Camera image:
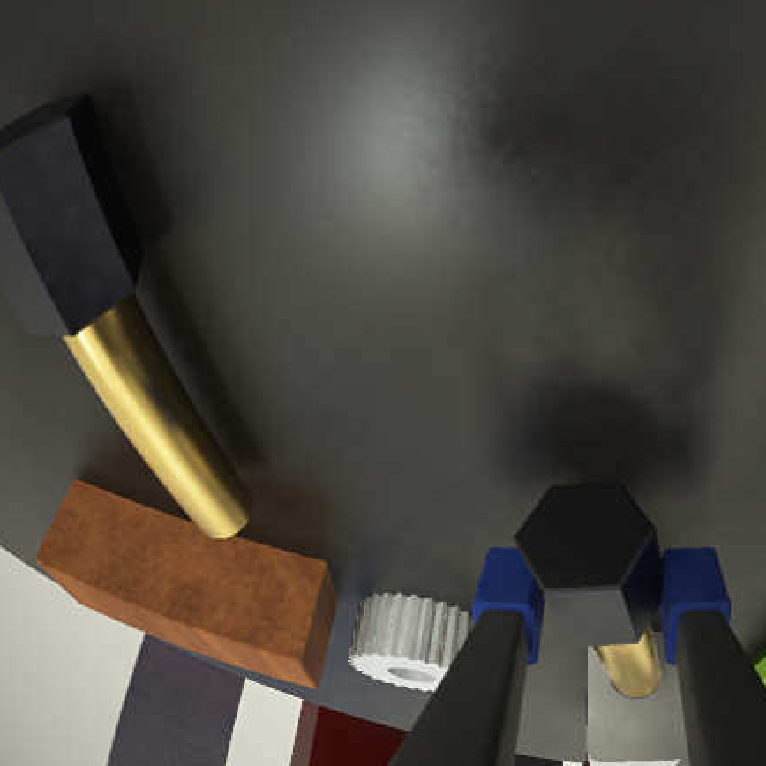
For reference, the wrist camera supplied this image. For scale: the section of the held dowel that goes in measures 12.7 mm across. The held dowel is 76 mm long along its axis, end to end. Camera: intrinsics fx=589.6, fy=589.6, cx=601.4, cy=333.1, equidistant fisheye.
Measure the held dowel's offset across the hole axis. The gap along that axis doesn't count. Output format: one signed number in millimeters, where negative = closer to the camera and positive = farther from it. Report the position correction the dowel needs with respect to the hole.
1.0

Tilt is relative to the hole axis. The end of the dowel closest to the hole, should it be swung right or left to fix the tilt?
It should be swung left.

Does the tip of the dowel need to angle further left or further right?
Further left

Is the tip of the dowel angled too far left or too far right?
Too far right
